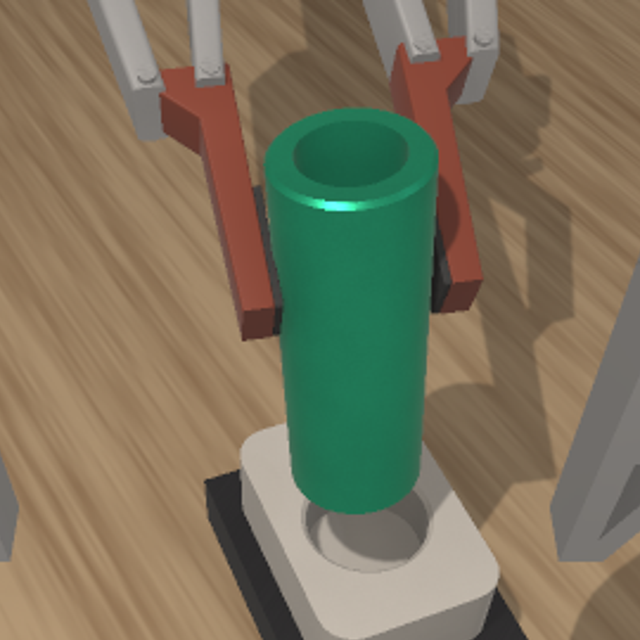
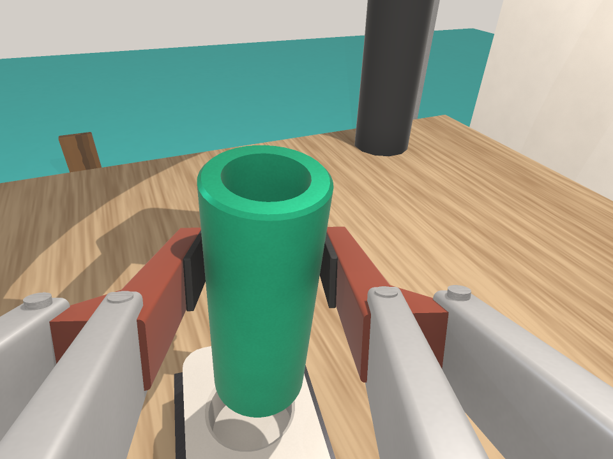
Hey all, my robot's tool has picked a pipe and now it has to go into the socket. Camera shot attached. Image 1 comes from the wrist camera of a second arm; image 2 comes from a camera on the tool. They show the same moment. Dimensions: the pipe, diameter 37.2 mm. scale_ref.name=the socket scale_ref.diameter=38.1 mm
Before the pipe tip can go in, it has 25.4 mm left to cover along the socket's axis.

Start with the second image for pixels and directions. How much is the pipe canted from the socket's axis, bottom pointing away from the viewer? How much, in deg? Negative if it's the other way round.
4
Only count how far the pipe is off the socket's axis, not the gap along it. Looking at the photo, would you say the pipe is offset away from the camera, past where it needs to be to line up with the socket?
No
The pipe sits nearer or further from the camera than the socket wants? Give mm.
Nearer, 2 mm.
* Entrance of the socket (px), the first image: (367, 516)
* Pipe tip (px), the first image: (355, 464)
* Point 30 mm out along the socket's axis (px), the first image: (374, 454)
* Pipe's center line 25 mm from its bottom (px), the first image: (354, 401)
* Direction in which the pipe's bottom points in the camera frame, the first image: [0.07, 0.59, 0.81]
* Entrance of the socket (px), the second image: (250, 406)
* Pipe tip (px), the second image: (259, 374)
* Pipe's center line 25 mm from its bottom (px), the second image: (260, 338)
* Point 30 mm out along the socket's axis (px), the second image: (246, 366)
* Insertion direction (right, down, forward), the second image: [-0.03, 0.81, 0.58]
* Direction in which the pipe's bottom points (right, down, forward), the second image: [-0.09, 0.77, 0.63]
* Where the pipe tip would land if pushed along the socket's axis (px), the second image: (261, 408)
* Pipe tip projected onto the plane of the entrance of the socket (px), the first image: (350, 516)
